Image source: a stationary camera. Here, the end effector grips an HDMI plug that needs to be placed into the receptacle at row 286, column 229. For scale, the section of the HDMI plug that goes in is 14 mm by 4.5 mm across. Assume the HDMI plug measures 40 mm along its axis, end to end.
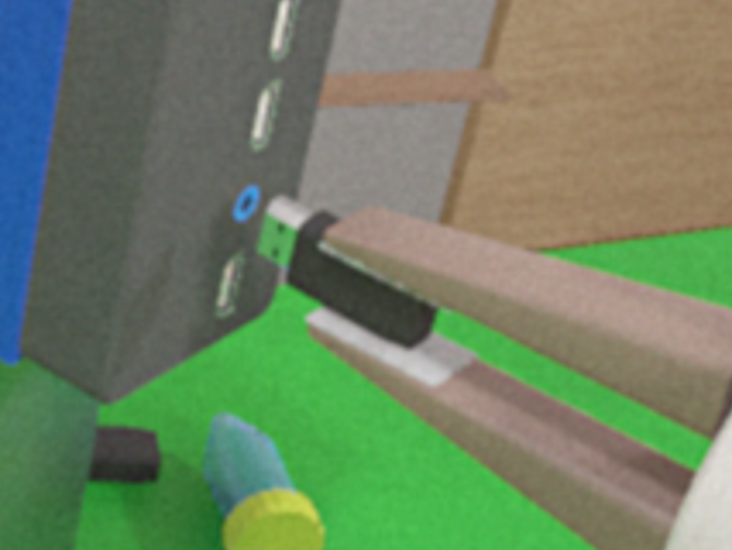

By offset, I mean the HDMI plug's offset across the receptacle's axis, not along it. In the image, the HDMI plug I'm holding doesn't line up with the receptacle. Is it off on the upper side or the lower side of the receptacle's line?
upper
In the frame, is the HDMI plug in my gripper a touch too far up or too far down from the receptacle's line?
up
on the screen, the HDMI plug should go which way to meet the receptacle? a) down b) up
a
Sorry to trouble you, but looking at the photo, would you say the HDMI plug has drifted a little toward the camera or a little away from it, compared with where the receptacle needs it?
toward
